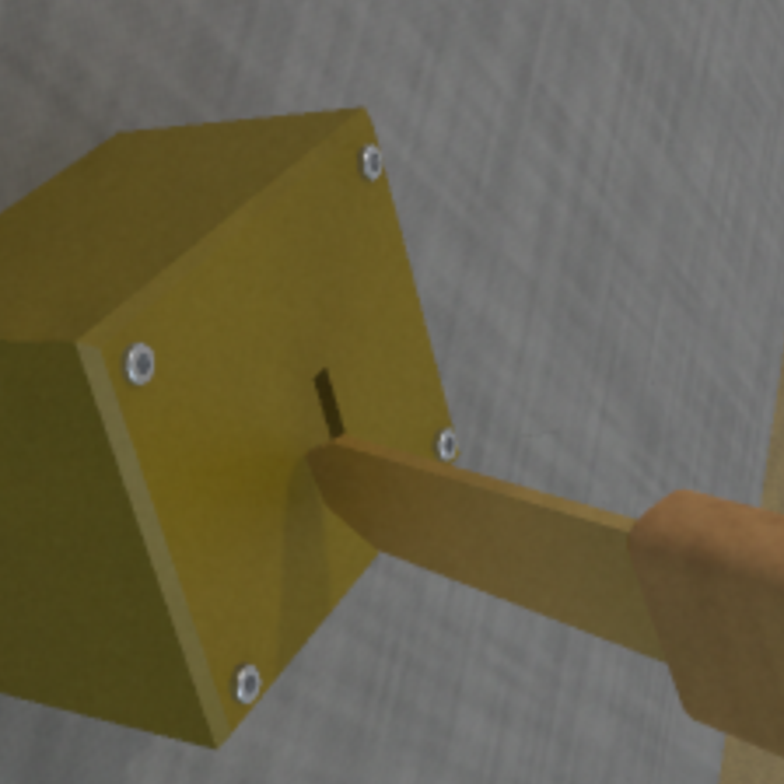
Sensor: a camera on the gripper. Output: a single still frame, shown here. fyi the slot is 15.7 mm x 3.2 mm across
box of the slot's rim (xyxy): [313, 365, 358, 490]
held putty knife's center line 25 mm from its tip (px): (464, 528)
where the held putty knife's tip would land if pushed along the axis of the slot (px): (310, 477)
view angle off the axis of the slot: 58.4°
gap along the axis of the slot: 1.0 mm
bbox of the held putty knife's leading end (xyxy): [304, 449, 331, 505]

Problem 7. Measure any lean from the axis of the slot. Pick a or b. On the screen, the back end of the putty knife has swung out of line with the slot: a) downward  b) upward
a

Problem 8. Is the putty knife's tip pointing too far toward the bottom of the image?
No

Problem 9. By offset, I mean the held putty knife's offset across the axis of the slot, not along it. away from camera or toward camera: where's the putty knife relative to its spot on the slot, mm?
toward camera, 4.9 mm

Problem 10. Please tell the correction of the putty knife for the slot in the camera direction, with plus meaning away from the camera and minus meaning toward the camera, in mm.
+4.9 mm

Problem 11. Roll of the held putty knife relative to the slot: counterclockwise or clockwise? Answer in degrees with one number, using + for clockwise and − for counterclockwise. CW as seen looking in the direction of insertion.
-2.1

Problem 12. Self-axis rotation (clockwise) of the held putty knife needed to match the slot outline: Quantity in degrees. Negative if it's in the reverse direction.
2.1
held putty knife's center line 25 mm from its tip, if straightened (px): (522, 497)

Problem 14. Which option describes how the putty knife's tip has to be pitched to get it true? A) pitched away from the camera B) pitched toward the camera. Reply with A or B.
B

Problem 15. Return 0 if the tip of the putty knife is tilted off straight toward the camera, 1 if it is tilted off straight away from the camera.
1
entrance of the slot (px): (336, 428)
